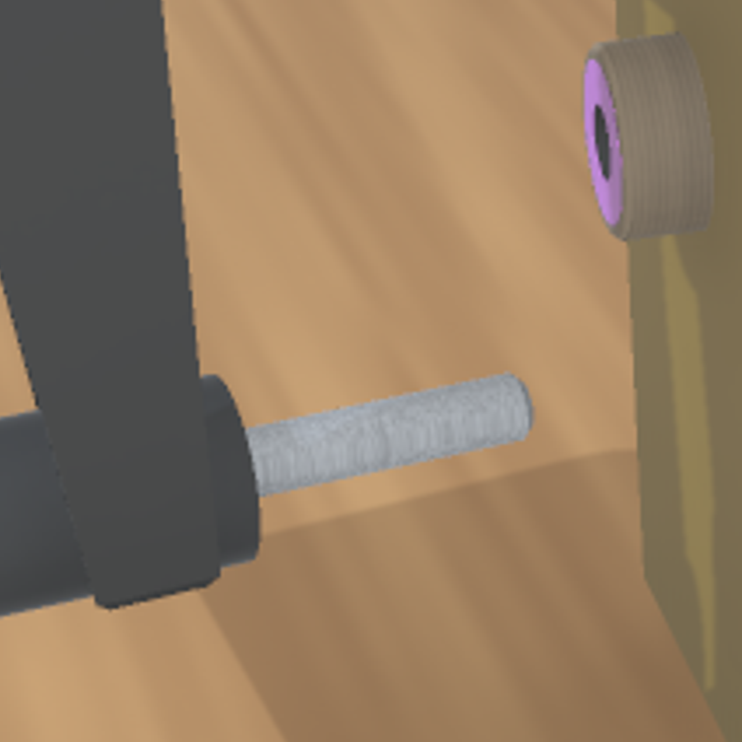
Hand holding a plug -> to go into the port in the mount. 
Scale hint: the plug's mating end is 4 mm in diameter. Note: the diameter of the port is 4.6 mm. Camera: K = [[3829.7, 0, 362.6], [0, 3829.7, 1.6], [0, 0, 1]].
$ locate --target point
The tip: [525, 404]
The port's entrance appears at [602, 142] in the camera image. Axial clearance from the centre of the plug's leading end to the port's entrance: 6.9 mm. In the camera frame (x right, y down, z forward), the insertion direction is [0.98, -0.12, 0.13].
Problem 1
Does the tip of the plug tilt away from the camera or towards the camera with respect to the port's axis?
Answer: away
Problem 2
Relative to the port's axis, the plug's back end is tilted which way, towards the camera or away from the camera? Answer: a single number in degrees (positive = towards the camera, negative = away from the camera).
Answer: 9.0
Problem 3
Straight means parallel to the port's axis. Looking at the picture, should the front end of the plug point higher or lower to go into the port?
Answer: lower
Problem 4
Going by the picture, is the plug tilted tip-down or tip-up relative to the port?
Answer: tip-up
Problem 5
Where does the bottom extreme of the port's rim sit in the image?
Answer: [608, 181]
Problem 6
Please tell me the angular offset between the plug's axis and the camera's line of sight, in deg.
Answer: 72.1°
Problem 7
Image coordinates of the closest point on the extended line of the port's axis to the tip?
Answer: [488, 156]
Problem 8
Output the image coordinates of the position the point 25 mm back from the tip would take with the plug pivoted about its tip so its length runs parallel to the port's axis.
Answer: [98, 461]
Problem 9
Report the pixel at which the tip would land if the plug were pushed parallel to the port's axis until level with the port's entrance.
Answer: [640, 389]
